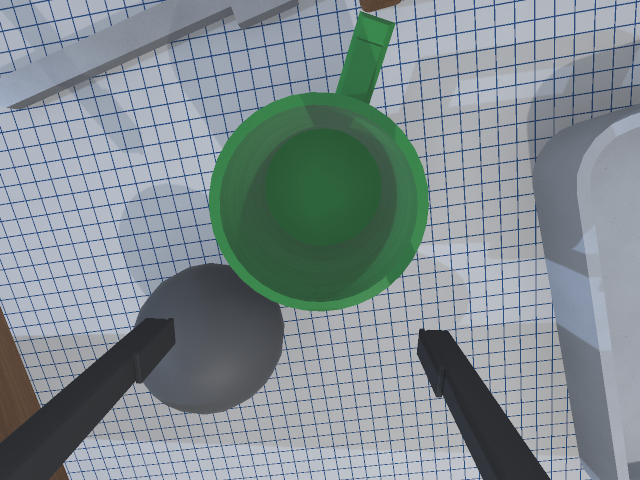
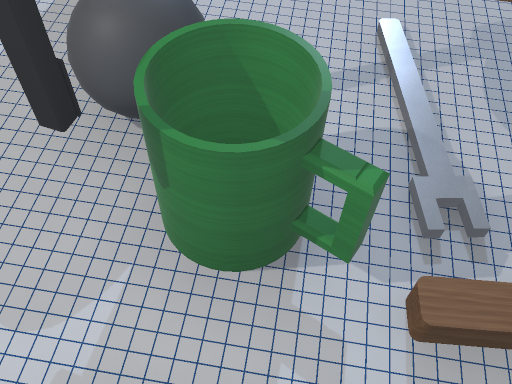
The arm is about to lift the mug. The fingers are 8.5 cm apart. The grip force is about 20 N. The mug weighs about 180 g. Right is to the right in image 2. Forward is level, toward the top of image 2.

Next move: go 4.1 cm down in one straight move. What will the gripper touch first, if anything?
The ball
